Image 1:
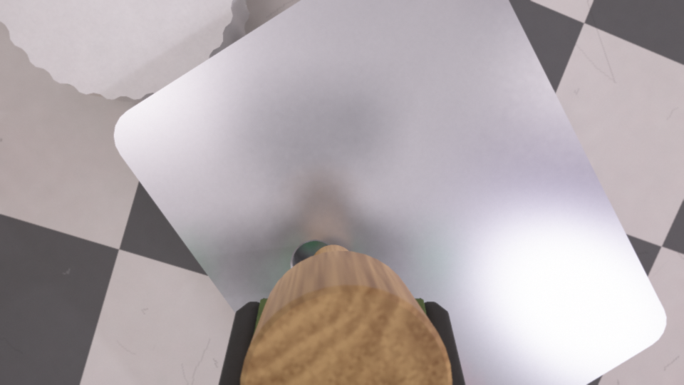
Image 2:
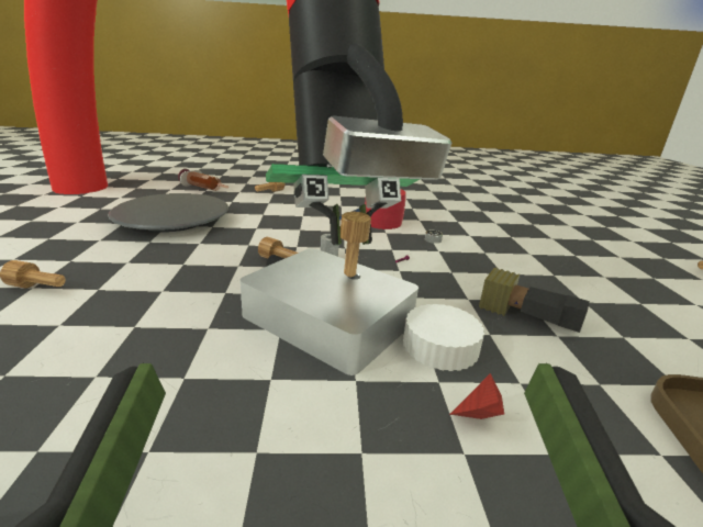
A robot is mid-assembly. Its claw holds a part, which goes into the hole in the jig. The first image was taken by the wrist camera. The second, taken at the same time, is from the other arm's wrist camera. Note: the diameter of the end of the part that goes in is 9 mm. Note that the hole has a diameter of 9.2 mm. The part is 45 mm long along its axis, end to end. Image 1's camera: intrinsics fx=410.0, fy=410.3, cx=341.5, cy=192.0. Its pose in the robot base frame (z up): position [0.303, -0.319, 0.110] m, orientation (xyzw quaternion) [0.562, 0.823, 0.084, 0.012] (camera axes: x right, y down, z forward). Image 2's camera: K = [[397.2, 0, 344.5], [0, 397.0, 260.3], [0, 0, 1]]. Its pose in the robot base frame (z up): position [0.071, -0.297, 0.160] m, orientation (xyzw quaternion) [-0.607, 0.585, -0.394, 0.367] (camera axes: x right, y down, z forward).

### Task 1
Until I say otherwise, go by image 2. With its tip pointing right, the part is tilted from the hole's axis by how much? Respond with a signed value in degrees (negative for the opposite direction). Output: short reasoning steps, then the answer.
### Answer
Tip at (349, 274)
30 mm back along its center line: (354, 237)
If it were straight, that would be at (352, 236)
The difference has a component of 2.1 px right
At about 1.46 px/mm, that's 2.1 / 1.46 = 1.4 mm
Its back end leans asin(1.4 / 30) = 3° that way, so its tip points left
So: -3
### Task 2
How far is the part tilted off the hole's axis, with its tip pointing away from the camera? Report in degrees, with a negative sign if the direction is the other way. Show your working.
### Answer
If it were straight, the part would be seen about 63° from end-on
It's seen about 60° from end-on
Its back end leans 63 - 60 = 3° closer to the camera, so its tip points farther from the camera
So: 3
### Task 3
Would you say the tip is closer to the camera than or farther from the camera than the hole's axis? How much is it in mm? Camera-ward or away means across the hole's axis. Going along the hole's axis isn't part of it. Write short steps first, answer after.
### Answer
Image 2: tip at (349, 274), hole at (354, 276)
Image 1: tip at (332, 265), hole at (314, 263)
Let g be the gap along the axis, d the offset away from image 2's camera, and s the offset to the right in image 2
s ≈ -3.3 mm
In image 2 it looks 0.8 mm out along the axis: 0.89 g + 0.45 d = 0.8
In image 1 it looks 0.5 mm out along the axis: 0.32 g + 0.86 d - 0.4 s = 0.5
Solving: g = 1.7 mm, d = -1.6 mm
So: 1.6 mm closer
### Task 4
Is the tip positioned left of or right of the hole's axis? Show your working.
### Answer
Tip at (349, 274), hole at (354, 276)
Gap along the axis ≈ 1.7 mm
Pushed straight in, it lands at (349, 277)
Its miss has a component of 4.5 px left
Scale that way ≈ 1.38 px/mm
Offset = 4.5 / 1.38 = 3.3 mm
So: Left
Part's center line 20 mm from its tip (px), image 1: (336, 299)
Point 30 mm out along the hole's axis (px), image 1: (317, 335)
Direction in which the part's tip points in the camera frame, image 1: [-0.05, -0.08, 1.00]
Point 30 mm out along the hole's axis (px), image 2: (356, 237)
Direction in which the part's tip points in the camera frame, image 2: [-0.09, 0.88, 0.47]
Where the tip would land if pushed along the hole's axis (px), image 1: (332, 262)
